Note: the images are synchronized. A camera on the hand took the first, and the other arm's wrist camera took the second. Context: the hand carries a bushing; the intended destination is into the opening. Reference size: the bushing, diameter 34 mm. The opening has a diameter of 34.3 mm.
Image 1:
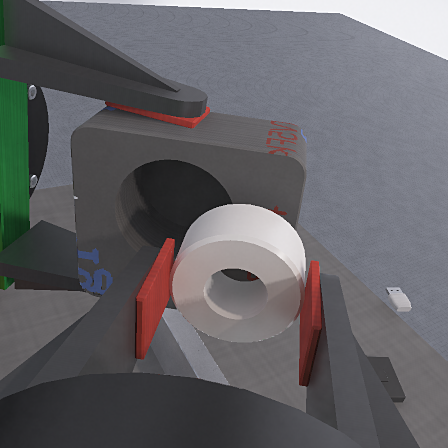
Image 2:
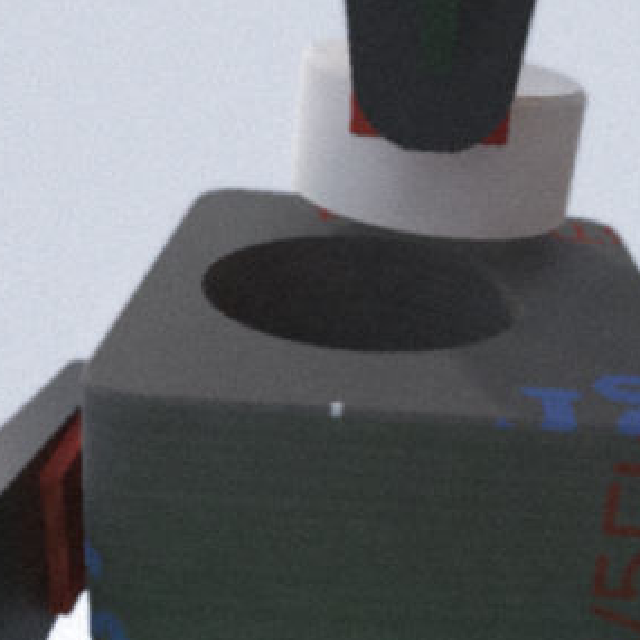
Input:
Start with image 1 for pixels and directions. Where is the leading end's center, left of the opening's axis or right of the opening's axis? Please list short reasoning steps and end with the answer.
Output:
Leading end at [243, 258], opening at [174, 217]
Gap along the axis ≈ 5.1 mm
Pushed straight in, it lands at [245, 248]
Its miss has a component of 76.7 px right
Scale that way ≈ 3.56 px/mm
Offset = 76.7 / 3.56 = 21.5 mm
=> Right

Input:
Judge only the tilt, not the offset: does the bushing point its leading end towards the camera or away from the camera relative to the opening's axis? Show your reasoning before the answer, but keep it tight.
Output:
If it were straight, the bushing would be seen about 33° from end-on
It's seen about 35° from end-on
Its rear end leans 35 - 33 = 2° away from the camera, so its leading end points towards the camera
=> Towards

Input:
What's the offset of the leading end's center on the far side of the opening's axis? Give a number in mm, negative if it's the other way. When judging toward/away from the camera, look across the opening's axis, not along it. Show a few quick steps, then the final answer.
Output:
Image 1: leading end at [243, 258], opening at [174, 217]
Image 2: leading end at [430, 193], opening at [367, 286]
Let g be the gap along the axis, d the offset away from image 1's camera, and s the offset to the right in image 1
s ≈ 21.5 mm
In image 1 it looks 1.6 mm out along the axis: 0.51 g + 0.85 d - 0.13 s = 1.6
In image 2 it looks 12.0 mm out along the axis: 0.94 g - 0.08 d + 0.34 s = 12.0
Solving: g = 5.2 mm, d = 2.1 mm
=> 2.1
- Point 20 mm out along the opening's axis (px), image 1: [155, 255]
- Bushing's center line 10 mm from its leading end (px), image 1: [238, 280]
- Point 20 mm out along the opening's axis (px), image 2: [380, 100]
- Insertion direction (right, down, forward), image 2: [-0.11, 0.93, 0.36]
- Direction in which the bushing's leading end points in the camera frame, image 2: [-0.15, 0.92, 0.35]
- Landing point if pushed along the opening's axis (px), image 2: [426, 232]
